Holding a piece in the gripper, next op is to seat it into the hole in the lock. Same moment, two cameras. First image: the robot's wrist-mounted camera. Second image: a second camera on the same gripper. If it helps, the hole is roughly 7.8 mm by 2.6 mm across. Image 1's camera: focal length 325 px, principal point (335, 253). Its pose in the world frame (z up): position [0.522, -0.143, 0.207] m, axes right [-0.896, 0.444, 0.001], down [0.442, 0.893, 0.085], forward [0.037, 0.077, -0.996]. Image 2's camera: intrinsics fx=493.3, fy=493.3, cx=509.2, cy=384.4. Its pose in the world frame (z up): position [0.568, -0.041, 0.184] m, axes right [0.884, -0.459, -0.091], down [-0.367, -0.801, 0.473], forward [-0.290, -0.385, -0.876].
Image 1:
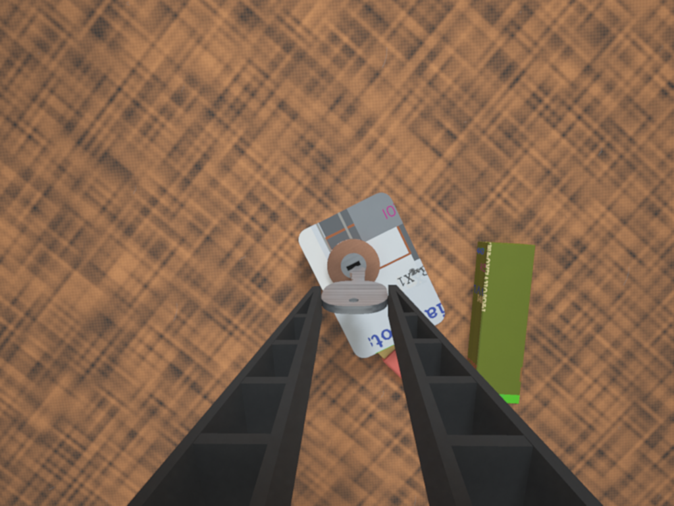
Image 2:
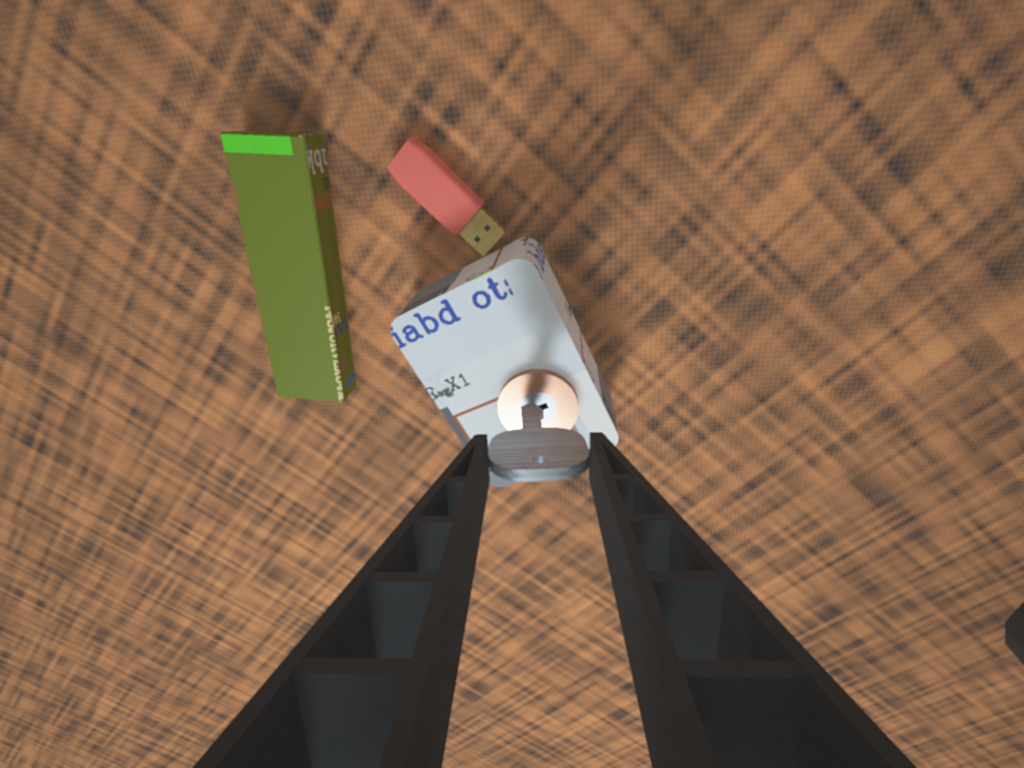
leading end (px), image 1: (357, 268)
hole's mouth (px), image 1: (353, 265)
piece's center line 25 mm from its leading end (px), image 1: (355, 285)
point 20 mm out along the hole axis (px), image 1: (355, 271)
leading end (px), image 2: (531, 406)
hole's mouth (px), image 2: (537, 409)
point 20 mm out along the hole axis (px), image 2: (535, 441)
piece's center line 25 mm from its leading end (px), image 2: (535, 434)
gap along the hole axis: 0.5 mm
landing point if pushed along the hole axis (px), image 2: (531, 405)
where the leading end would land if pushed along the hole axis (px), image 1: (357, 268)
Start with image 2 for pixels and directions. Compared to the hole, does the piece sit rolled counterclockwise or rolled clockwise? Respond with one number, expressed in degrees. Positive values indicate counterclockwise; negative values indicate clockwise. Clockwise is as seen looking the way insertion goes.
-24.4
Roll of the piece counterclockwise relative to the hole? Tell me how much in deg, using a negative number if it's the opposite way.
-24.4
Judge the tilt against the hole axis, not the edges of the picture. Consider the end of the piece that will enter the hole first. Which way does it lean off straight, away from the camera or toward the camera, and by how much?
Away from the camera, 11.2°
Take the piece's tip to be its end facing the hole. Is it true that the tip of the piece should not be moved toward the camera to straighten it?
No
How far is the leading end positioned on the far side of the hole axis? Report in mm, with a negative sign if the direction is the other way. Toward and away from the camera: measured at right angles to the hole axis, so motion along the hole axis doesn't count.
-1.2
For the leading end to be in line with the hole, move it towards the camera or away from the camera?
away
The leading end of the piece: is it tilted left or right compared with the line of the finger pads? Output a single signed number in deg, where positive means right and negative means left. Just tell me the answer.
-3.1
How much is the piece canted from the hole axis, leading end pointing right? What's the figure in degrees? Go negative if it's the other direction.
-5.1
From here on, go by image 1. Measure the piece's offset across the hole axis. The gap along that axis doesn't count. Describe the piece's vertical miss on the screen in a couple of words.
Too far down
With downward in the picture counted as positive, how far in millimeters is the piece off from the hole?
+1.4 mm
